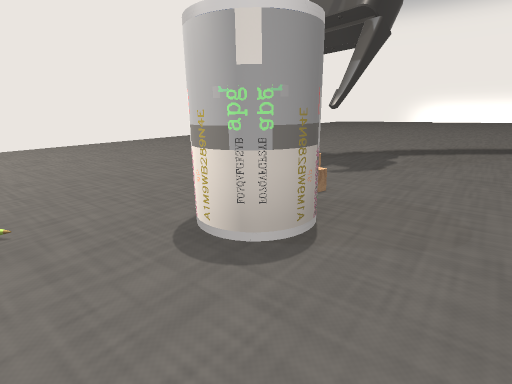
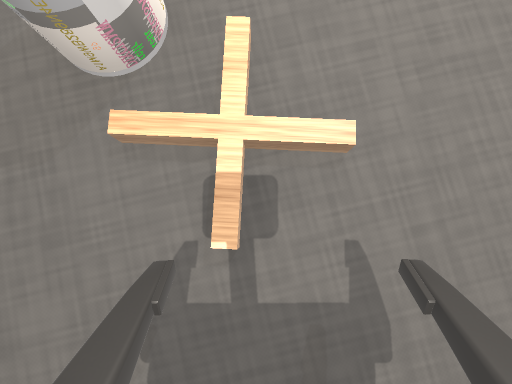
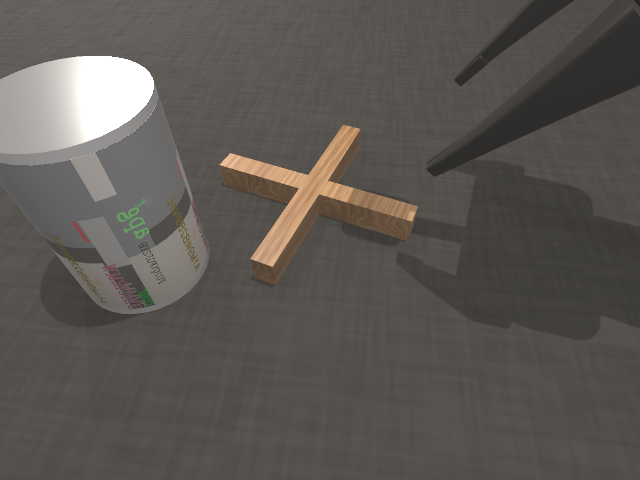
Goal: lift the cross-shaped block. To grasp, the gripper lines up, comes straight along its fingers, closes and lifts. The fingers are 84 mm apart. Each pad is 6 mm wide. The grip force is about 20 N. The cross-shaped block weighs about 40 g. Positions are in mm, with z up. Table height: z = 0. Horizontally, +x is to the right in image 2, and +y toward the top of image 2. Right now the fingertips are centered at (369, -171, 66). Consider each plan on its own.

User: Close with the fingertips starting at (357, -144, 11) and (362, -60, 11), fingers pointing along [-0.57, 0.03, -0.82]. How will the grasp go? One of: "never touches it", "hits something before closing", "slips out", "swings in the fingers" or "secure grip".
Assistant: secure grip

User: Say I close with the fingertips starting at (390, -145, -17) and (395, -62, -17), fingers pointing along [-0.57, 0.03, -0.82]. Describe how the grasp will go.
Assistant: A finger hits the table on the way in.

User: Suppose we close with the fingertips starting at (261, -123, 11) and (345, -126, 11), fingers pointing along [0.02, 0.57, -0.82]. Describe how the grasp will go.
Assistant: A finger hits the cross-shaped block on the way in.

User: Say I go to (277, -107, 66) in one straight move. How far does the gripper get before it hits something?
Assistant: All the way

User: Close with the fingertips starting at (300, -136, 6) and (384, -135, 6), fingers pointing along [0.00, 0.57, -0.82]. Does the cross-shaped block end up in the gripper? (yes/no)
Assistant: yes

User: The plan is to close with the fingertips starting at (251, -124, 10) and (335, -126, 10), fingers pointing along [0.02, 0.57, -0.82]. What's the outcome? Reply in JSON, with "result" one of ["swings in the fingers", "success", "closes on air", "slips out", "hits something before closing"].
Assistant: {"result": "hits something before closing"}

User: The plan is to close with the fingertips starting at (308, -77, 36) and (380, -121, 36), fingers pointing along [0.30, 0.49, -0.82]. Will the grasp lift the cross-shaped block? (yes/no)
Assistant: no

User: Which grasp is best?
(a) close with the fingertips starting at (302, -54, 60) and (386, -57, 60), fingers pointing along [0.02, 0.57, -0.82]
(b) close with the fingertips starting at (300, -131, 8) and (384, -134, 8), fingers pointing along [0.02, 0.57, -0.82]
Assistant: (b)

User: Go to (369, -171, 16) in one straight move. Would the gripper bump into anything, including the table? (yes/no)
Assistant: no

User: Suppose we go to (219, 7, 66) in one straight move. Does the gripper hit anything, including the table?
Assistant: Yes

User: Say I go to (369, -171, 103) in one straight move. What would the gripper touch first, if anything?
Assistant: Nothing
